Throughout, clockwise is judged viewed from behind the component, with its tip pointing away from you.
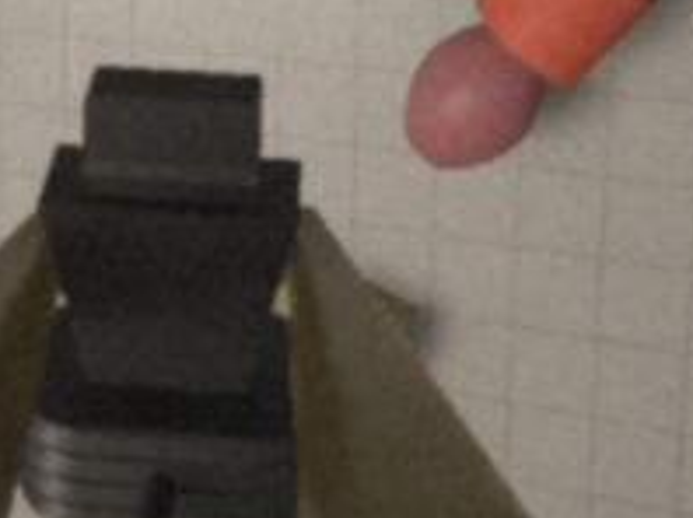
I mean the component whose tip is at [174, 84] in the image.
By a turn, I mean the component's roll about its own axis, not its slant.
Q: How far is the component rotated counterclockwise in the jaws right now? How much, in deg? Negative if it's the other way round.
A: 4

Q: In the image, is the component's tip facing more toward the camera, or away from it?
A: toward
